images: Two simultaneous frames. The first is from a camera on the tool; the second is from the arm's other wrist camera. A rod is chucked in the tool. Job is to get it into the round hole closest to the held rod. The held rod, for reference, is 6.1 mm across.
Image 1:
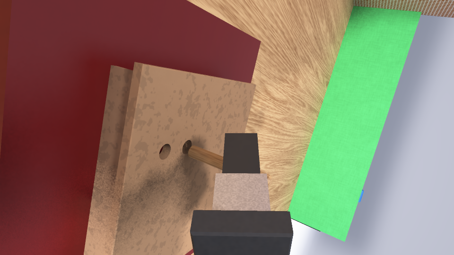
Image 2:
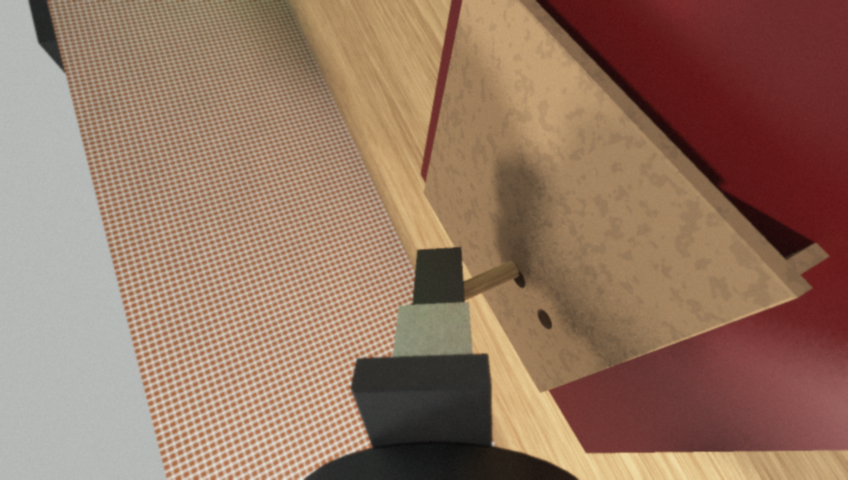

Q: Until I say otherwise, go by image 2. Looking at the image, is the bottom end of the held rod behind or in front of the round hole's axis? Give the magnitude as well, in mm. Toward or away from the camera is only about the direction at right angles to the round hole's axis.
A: in front, 1.4 mm

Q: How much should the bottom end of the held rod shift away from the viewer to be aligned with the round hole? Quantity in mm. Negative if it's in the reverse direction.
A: 1.4

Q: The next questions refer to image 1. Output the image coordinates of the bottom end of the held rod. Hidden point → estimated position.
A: [190, 150]

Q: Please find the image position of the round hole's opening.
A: [187, 147]

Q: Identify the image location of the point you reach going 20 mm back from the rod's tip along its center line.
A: [224, 164]

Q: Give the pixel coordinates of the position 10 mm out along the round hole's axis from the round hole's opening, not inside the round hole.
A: [203, 153]

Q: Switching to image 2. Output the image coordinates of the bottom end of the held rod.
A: [515, 268]

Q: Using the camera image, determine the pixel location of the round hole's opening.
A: [518, 278]

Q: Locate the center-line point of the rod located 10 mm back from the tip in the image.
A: [491, 278]

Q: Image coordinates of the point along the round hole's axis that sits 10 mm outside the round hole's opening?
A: [495, 289]

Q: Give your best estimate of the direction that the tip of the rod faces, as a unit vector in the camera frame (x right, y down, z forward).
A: [0.89, -0.34, 0.31]

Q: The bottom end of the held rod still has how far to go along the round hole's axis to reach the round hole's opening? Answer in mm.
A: 0.1 mm

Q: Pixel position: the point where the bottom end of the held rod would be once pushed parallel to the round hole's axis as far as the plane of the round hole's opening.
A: [515, 267]

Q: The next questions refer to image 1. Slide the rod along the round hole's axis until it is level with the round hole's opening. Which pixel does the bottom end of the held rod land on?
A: [190, 150]
